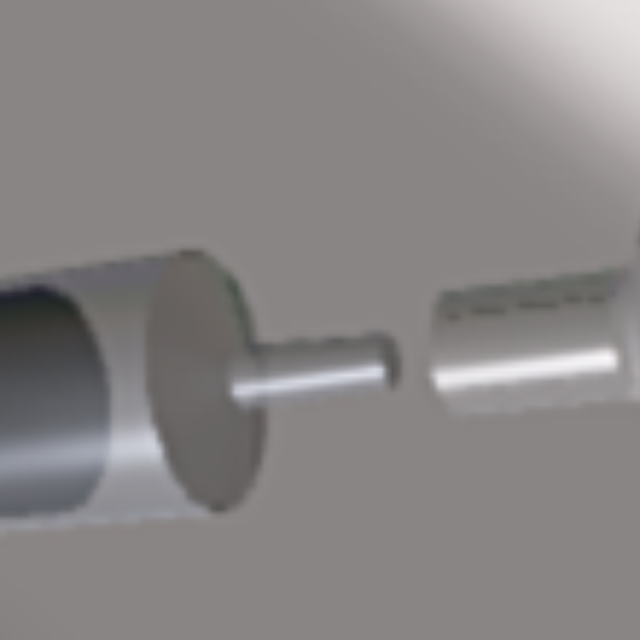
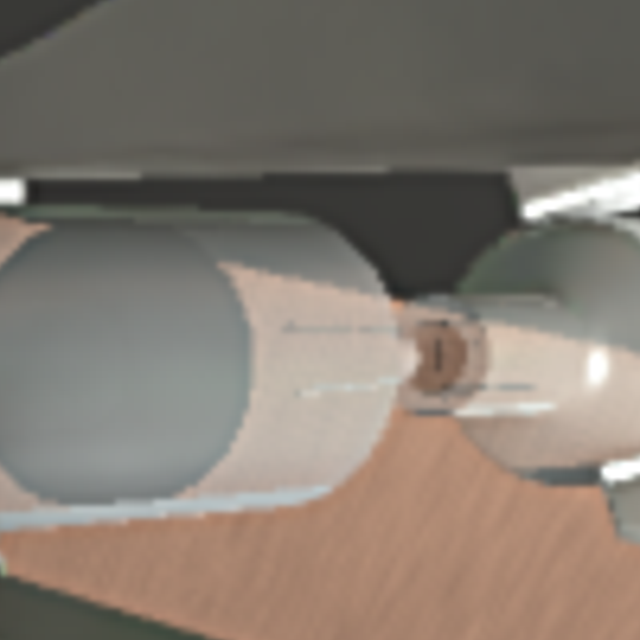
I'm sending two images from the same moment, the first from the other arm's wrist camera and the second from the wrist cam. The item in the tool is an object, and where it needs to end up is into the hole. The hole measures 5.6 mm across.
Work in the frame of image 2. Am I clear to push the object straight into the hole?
Yes. It's lined up and straight, so push it straight in.
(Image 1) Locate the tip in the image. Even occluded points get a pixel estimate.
[390, 360]
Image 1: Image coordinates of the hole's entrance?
[453, 353]
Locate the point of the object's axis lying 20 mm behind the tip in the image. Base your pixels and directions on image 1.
[156, 387]
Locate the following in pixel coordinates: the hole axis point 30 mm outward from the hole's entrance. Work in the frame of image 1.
[102, 393]
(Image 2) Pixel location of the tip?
[393, 357]
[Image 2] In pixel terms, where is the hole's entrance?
[432, 356]
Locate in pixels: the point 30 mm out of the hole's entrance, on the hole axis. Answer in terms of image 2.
[176, 363]
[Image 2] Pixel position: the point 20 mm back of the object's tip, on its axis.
[223, 361]
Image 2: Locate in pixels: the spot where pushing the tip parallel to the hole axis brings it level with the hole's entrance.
[432, 356]
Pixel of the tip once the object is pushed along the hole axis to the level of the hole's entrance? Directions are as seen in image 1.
[453, 352]
